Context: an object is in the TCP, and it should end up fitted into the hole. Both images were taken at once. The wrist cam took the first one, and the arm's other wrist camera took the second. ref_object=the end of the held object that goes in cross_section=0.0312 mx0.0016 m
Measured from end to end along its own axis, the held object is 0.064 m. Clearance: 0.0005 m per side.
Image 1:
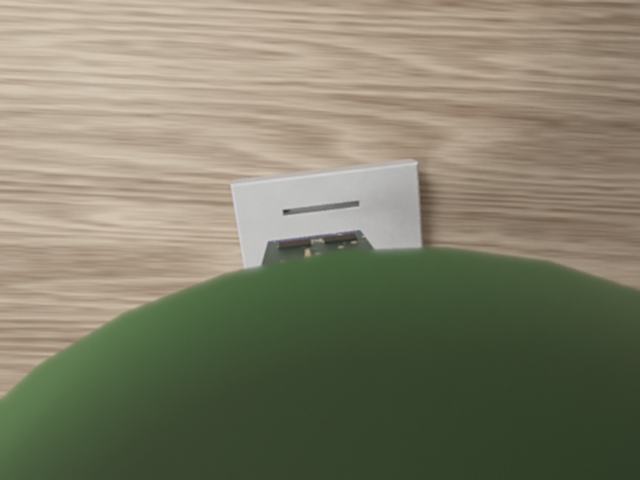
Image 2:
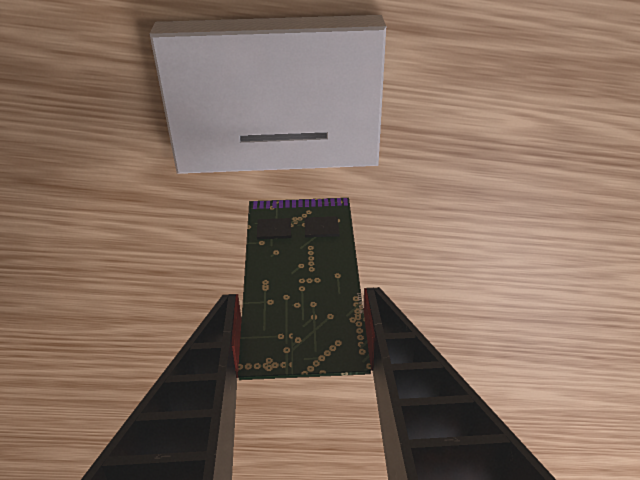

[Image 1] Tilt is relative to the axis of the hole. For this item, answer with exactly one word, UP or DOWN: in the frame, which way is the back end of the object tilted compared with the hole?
UP
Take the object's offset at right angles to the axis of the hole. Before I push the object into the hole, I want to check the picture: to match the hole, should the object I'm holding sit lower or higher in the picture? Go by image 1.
higher
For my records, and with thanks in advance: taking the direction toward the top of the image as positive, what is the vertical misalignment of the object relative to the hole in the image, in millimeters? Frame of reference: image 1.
-0.8 mm
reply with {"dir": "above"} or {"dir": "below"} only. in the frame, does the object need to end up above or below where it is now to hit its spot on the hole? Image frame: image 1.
{"dir": "above"}
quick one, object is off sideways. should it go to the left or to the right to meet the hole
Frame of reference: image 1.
to the right
